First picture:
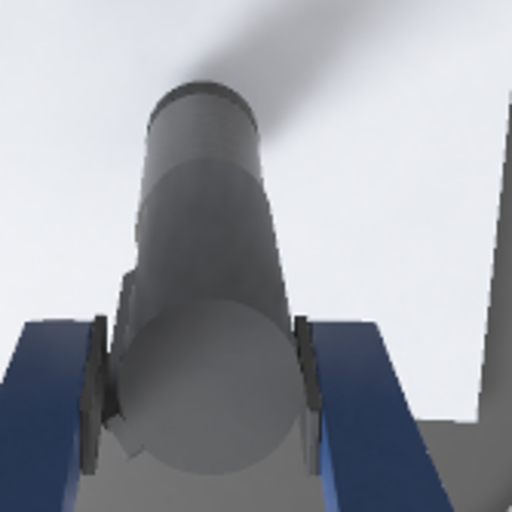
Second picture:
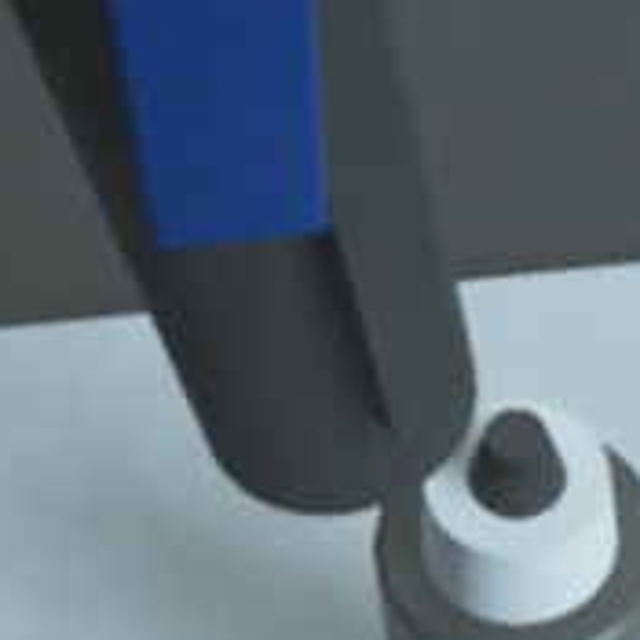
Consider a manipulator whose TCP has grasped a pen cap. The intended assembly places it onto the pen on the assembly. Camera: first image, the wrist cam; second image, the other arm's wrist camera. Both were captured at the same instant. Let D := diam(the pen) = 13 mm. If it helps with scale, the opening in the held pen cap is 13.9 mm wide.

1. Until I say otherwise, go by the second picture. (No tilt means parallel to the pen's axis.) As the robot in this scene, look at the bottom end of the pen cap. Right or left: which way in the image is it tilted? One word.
right
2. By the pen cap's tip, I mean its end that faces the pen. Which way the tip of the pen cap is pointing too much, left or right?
It points too much to the right.
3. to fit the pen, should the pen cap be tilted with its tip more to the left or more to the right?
left
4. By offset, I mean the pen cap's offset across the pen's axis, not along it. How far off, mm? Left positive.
10.3 mm
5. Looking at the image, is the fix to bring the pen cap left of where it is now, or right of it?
The fix is to bring it right.
